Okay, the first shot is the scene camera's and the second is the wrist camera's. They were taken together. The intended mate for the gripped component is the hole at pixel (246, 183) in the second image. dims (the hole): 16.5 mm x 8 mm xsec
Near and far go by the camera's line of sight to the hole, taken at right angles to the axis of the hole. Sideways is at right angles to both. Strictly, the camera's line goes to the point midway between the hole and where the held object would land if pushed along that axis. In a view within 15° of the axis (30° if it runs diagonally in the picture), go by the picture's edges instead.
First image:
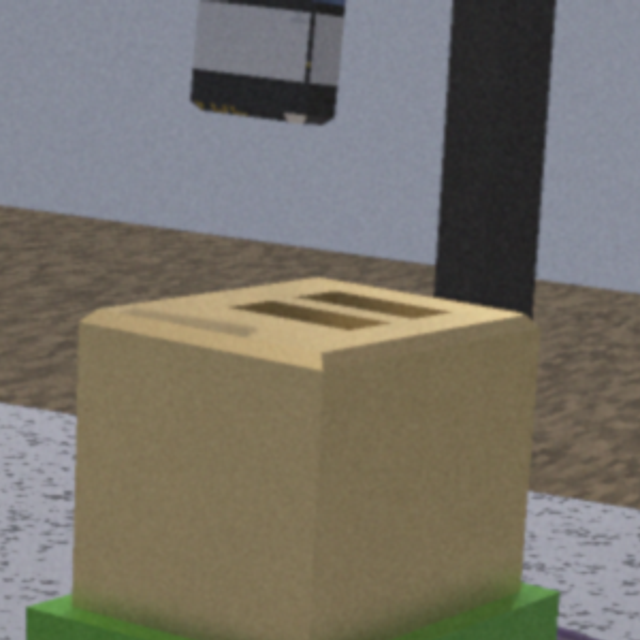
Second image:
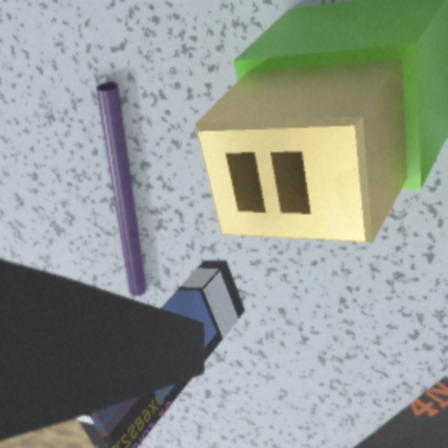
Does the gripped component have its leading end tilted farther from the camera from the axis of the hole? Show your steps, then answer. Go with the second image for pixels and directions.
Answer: Leading end at (227, 283)
50 mm back along its center line: (108, 423)
If it were straight, that would be at (123, 426)
The difference has a component of 6.6 px farther from the camera
At about 2.4 px/mm, that's 6.6 / 2.4 = 2.8 mm
Its back end leans asin(2.8 / 50) = 3° that way, so its leading end points closer to the camera
Answer: no
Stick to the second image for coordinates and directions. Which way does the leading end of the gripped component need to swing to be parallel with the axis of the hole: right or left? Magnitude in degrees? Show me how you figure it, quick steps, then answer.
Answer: Leading end at (227, 283)
50 mm back along its center line: (108, 423)
If it were straight, that would be at (123, 426)
The difference has a component of 13.3 px left
At about 4.87 px/mm, that's 13.3 / 4.87 = 2.7 mm
Its back end leans asin(2.7 / 50) = 3° that way, so its leading end points right
Answer: left, 3 deg
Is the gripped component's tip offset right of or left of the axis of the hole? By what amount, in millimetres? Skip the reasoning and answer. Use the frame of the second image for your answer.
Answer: right, 11.3 mm
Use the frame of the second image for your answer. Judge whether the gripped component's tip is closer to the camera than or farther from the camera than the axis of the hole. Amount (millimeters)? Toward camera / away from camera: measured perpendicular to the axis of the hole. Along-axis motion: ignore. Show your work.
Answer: The second image: leading end at (227, 283), hole at (246, 183)
The first image: leading end at (261, 118), hole at (373, 304)
Let g be the gap along the axis, d the offset away from the second image's camera, and s the offset to the right in the second image
s ≈ 11.3 mm
In the second image it looks 21.1 mm out along the axis: 0.62 g + 0.78 d - 0.04 s = 21.1
In the first image it looks 20.3 mm out along the axis: 0.99 g + 0.16 d - 0.04 s = 20.3
Solving: g = 18.9 mm, d = 12.6 mm
Answer: farther, 12.6 mm
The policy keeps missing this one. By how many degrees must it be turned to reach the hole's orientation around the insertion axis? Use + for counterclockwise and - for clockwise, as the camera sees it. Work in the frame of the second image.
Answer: -8°
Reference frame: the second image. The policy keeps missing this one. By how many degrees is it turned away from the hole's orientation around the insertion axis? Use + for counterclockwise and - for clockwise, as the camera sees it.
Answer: 8°
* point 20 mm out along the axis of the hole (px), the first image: (383, 125)
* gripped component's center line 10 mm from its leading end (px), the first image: (269, 29)
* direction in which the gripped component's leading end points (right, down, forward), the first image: [-0.12, 0.98, 0.18]
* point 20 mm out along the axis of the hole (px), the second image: (210, 226)
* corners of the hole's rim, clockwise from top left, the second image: (225, 152), (254, 152), (266, 212), (237, 211)
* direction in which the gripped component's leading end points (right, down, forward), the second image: [0.54, -0.64, 0.55]
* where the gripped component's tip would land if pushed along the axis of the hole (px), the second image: (257, 241)
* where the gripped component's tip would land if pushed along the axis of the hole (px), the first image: (254, 282)
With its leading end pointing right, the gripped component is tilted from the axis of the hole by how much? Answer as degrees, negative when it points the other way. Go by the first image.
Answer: -2
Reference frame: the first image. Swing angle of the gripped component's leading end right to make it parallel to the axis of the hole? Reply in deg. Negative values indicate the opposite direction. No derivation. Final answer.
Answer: 2
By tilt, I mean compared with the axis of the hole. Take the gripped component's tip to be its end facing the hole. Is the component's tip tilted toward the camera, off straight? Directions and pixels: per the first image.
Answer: Yes.
